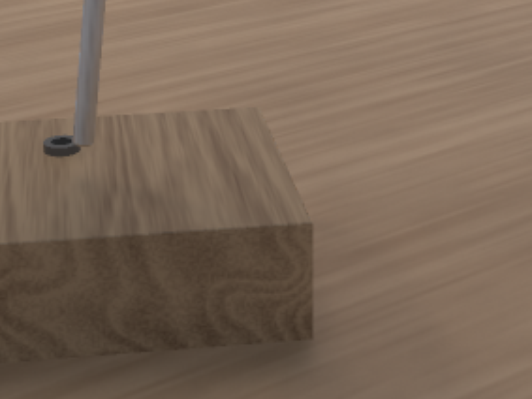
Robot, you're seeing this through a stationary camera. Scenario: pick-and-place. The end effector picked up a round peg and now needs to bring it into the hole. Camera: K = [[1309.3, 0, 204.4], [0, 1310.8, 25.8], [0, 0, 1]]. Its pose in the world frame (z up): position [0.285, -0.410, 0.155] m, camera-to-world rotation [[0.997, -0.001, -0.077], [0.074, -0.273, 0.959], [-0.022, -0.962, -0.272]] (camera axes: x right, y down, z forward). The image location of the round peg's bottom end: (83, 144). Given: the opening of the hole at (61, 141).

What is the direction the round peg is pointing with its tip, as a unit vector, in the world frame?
[-0.11, -0.06, -0.99]

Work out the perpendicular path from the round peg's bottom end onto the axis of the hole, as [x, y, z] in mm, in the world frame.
[-8.9, 17.3, 0.0]

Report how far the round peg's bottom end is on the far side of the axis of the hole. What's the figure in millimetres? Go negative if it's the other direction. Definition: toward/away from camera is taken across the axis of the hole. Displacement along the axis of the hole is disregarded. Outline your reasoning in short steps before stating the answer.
Tip at (83, 144), hole at (61, 141)
Gap along the axis ≈ 5.8 mm
Pushed straight in, it lands at (84, 166)
Its miss has a component of 26.1 px nearer to the camera
Scale that way ≈ 1.4 px/mm
Offset = 26.1 / 1.4 = 18.6 mm
Answer: -18.6

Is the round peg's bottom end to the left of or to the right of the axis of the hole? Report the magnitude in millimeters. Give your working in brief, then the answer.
Tip at (83, 144), hole at (61, 141)
Gap along the axis ≈ 5.8 mm
Pushed straight in, it lands at (84, 166)
Its miss has a component of 21.2 px to the right
Scale that way ≈ 3.89 px/mm
Offset = 21.2 / 3.89 = 5.4 mm
Answer: 5.4 mm right

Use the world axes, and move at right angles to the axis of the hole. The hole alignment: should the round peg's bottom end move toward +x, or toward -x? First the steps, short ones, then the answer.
Move to the right ≈ -5.5 mm, along [0.98, 0.19, 0.00]
Move further from the camera ≈ 18.7 mm, along [-0.19, 0.98, 0.00]
x: -5.5 × 0.98 + 18.7 × -0.19 = -8.9 mm
Answer: -x

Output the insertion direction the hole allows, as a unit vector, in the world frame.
[0.00, 0.00, -1.00]

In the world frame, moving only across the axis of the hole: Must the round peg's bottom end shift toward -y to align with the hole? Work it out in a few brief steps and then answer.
Move to the right ≈ -5.5 mm, along [0.98, 0.19, 0.00]
Move further from the camera ≈ 18.7 mm, along [-0.19, 0.98, 0.00]
y: -5.5 × 0.19 + 18.7 × 0.98 = 17.3 mm
Answer: no

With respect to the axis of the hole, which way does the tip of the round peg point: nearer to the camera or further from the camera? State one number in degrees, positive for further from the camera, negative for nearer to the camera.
-2

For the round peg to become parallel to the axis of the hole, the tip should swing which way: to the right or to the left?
right

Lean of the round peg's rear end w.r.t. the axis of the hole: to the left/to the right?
right

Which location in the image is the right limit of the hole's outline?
(72, 140)

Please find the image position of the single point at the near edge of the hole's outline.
(61, 145)

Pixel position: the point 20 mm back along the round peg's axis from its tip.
(89, 67)

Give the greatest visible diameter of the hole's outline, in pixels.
21

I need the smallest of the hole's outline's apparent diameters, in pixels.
7

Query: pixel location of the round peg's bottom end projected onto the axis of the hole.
(60, 120)
